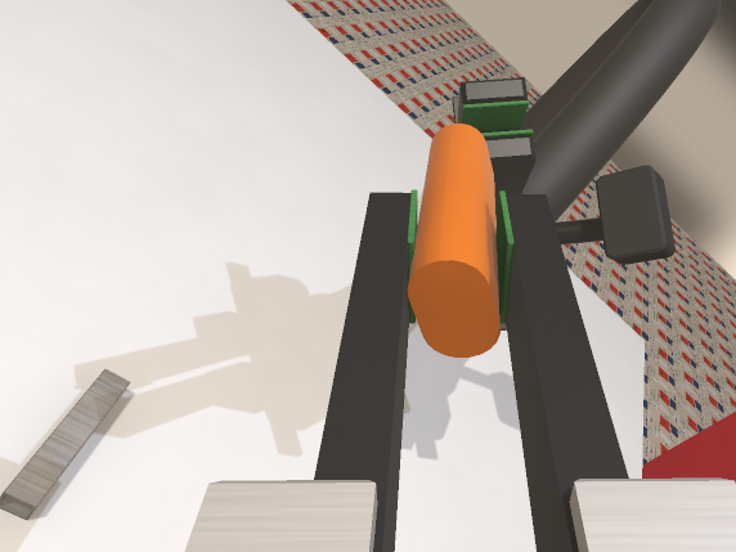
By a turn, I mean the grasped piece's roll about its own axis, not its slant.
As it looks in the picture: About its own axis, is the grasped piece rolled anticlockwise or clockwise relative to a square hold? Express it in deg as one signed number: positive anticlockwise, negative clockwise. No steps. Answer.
15

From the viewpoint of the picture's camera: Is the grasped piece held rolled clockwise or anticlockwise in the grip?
anticlockwise

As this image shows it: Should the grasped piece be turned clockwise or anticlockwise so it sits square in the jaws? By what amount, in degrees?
clockwise, 15 deg
